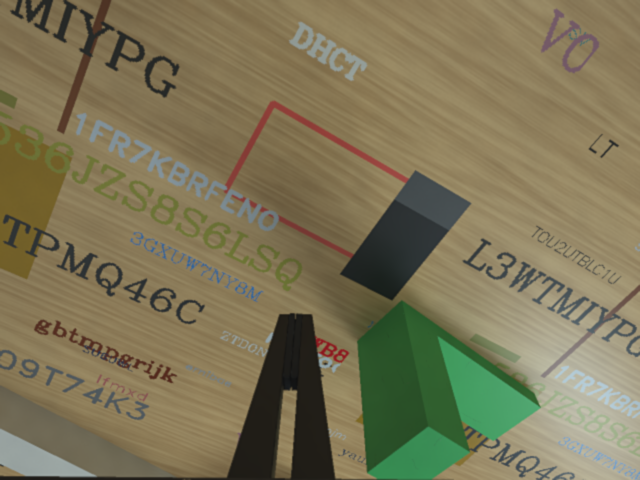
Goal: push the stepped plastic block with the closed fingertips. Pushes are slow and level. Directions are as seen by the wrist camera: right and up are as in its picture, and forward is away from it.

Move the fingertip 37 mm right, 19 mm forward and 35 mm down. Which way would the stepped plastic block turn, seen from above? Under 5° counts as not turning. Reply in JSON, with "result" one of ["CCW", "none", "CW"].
{"result": "none"}
